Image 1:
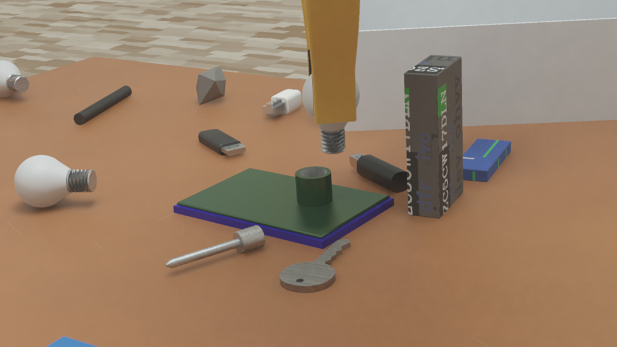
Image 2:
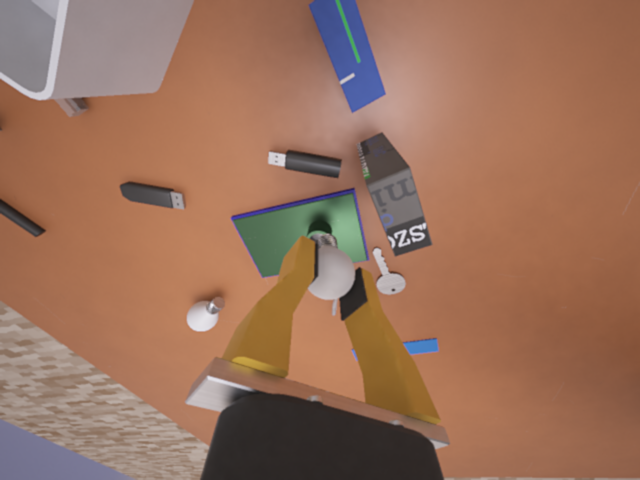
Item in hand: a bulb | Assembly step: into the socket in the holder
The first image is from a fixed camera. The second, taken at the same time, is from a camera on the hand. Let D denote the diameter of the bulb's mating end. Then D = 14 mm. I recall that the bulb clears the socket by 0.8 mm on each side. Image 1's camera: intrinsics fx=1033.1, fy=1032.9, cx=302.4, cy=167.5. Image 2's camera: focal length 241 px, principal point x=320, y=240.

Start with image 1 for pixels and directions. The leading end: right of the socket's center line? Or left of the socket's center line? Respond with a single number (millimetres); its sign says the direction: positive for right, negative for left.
+12.0
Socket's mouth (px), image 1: x=313, y=172
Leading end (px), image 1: x=333, y=149
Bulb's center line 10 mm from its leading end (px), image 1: x=332, y=133
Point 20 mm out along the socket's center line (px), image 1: x=310, y=138
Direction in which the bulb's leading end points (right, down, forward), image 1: [0.06, 0.91, 0.42]
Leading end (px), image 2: x=327, y=241
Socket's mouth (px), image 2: x=318, y=242
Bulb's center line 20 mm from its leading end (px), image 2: x=328, y=259
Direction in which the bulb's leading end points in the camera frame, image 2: [0.00, -0.59, 0.81]
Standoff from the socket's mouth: 12.7 mm
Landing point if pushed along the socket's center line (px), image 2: x=328, y=232
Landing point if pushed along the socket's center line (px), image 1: x=334, y=171

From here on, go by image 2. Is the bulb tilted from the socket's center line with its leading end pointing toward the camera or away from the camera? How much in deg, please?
Toward, 2 degrees

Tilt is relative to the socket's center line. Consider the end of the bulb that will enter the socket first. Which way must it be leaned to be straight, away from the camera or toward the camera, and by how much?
Away from the camera, 2°
